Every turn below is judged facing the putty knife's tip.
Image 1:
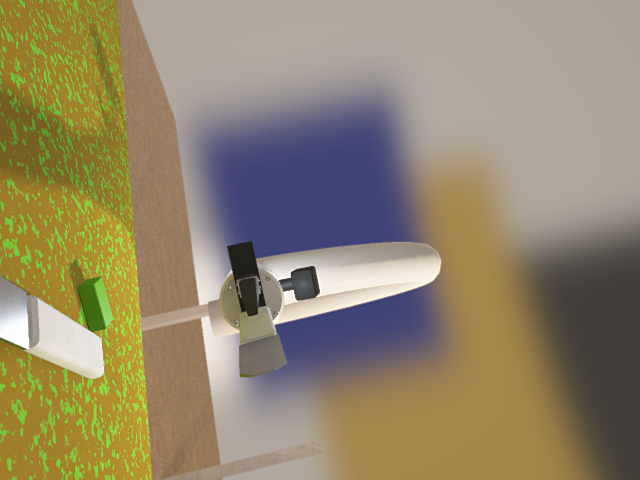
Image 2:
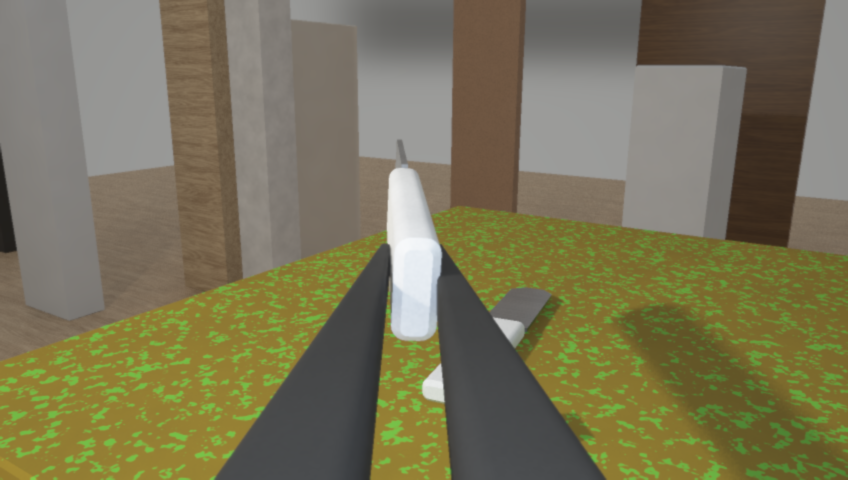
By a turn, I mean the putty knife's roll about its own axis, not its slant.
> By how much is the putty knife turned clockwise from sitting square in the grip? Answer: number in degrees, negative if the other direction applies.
-2.9
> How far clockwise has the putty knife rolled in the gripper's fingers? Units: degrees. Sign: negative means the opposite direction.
-2.9
